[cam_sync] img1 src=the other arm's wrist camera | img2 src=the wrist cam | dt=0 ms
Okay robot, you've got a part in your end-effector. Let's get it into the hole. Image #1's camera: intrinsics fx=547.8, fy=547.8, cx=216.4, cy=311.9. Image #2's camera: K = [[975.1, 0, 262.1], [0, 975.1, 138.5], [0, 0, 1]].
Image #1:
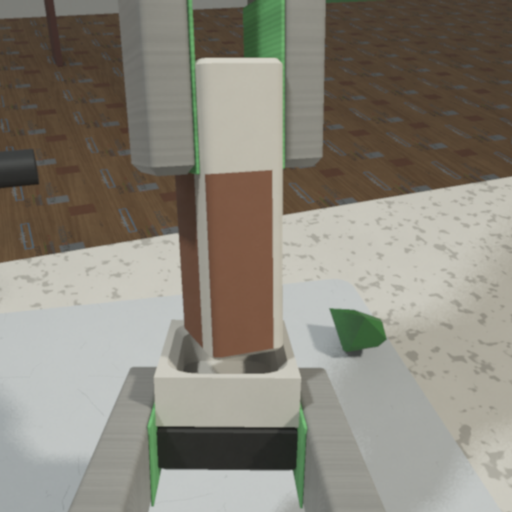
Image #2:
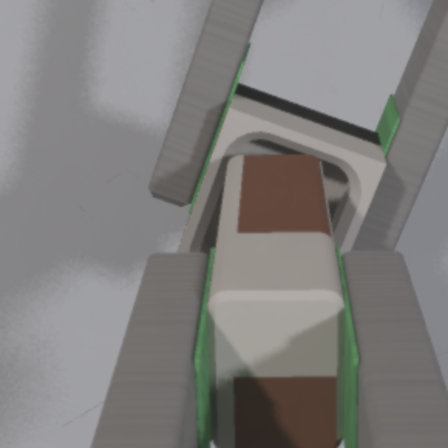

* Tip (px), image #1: (231, 338)
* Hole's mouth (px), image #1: (227, 344)
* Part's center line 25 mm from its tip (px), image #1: (227, 234)
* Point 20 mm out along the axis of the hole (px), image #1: (227, 265)
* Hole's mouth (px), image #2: (274, 224)
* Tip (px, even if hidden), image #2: (274, 213)
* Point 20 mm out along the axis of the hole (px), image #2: (270, 265)
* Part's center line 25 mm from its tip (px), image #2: (275, 268)
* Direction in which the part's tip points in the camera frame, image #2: [0.01, -0.28, 0.96]
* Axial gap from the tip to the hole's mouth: 2.8 mm
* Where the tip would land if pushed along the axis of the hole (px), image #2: (275, 208)
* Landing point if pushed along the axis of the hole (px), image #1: (231, 349)

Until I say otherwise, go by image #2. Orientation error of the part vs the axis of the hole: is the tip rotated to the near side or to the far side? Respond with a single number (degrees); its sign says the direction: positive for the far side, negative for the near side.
-1

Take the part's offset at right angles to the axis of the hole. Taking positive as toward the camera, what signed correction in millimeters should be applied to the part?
-3.3 mm

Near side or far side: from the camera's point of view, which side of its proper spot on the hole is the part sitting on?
Near side

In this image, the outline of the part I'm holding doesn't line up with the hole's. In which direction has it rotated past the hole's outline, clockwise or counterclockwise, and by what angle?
Counterclockwise, 20°.

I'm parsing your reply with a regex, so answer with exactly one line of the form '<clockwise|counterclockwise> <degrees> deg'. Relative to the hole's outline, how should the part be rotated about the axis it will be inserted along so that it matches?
clockwise 20 deg

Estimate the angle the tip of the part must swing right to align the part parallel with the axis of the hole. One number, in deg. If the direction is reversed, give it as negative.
2

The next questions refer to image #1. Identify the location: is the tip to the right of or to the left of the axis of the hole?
Right
